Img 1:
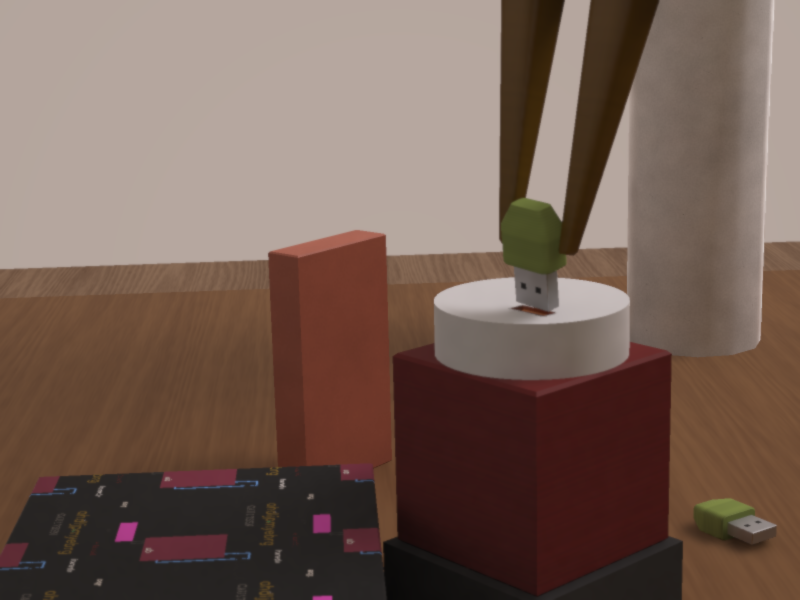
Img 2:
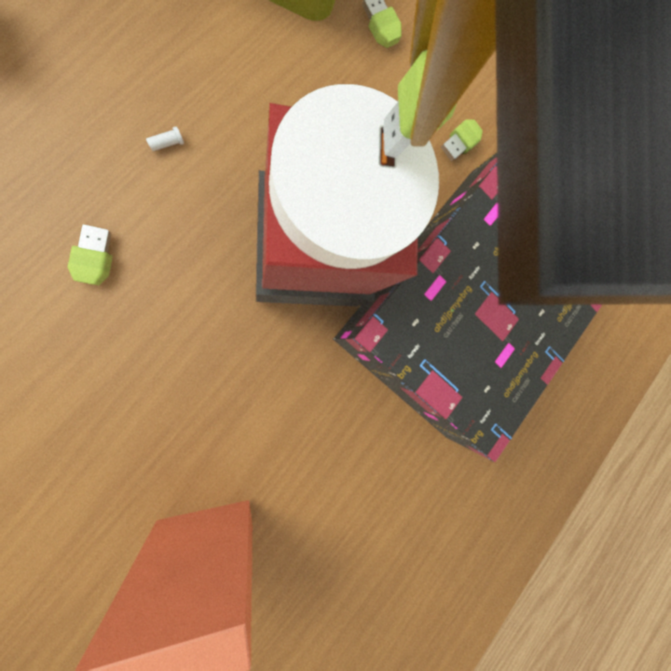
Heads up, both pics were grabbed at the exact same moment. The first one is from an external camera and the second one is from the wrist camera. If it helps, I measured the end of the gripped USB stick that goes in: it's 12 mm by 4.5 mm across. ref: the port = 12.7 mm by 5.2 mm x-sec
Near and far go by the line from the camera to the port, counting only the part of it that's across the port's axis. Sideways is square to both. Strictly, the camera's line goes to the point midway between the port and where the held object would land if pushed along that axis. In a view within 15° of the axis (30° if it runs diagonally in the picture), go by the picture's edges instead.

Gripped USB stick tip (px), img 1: [537, 304]
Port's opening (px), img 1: [532, 310]
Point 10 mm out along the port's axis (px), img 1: [532, 275]
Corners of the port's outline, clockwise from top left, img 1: [509, 308], [522, 305], [556, 312], [543, 316]
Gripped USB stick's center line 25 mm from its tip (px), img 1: [531, 219]
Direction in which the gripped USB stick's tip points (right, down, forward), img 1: [0.10, 0.91, 0.41]
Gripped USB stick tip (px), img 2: [389, 138]
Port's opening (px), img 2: [387, 147]
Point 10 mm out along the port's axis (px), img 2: [400, 129]
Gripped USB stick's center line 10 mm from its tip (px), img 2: [407, 118]
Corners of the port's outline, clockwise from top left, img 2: [380, 126], [395, 129], [395, 167], [380, 165]
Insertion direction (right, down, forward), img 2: [-0.24, 0.01, 0.97]
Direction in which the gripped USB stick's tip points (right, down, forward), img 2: [-0.40, 0.09, 0.91]
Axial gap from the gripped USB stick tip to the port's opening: 2.0 mm
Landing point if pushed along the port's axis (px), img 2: [387, 142]
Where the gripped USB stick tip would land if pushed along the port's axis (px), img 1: [537, 311]
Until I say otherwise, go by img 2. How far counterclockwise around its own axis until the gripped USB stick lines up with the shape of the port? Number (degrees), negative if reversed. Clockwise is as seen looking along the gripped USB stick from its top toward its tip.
-1
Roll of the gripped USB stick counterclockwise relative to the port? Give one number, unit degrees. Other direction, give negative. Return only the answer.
1
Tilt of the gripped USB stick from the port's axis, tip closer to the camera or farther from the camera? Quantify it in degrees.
Closer, 9°
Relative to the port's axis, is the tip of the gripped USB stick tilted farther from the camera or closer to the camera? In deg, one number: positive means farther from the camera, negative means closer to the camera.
-9
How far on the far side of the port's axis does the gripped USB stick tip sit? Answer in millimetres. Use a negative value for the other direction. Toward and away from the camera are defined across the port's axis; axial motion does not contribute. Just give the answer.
1.2
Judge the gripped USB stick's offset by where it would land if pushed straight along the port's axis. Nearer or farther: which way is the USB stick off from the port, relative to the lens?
Farther
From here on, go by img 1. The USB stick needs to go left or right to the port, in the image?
Left
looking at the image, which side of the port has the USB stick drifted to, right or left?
right
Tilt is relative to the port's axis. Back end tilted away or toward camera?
toward
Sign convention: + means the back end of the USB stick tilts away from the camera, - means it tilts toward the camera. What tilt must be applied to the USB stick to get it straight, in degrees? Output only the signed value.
+10
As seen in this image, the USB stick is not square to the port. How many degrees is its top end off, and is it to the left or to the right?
3 degrees, to the left
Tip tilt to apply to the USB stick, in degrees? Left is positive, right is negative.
+3°
